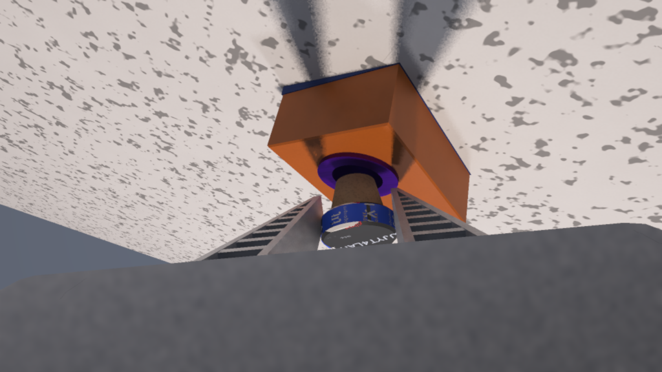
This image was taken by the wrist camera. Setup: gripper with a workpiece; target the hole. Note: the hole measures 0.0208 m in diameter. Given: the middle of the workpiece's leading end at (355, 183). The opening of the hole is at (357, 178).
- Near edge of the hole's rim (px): (359, 166)
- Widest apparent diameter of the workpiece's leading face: 39 px
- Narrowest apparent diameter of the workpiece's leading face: 19 px
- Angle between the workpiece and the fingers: 49 degrees
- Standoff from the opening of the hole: 3.2 mm
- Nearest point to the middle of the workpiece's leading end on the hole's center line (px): (355, 185)
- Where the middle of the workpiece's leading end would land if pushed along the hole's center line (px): (356, 176)
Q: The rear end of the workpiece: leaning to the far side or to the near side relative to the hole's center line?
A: Near side
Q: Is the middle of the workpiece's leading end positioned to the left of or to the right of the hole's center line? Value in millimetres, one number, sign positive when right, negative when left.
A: -0.4
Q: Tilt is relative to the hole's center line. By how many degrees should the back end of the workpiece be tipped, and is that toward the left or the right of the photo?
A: 14°, toward the left.
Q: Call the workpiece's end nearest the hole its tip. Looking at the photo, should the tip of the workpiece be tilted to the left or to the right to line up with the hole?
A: To the right.
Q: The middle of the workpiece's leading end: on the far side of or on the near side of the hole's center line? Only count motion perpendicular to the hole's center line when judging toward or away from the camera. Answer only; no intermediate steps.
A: Near side
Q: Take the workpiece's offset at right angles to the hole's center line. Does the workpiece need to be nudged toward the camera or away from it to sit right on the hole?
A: Away from it
